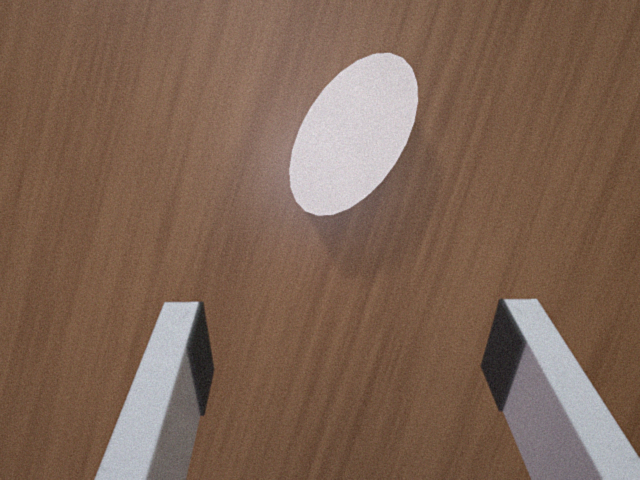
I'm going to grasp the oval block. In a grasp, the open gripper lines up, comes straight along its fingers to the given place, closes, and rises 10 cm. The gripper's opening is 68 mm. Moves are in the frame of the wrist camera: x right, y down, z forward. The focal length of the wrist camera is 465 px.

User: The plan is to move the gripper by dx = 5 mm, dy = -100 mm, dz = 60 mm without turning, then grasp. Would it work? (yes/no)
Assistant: no

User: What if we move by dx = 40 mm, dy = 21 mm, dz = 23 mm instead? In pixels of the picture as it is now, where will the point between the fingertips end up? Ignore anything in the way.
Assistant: (480, 392)

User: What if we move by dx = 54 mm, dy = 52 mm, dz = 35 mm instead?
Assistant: (512, 475)

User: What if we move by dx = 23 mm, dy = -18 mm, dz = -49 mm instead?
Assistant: (537, 275)

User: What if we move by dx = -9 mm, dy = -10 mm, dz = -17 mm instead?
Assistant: (312, 304)
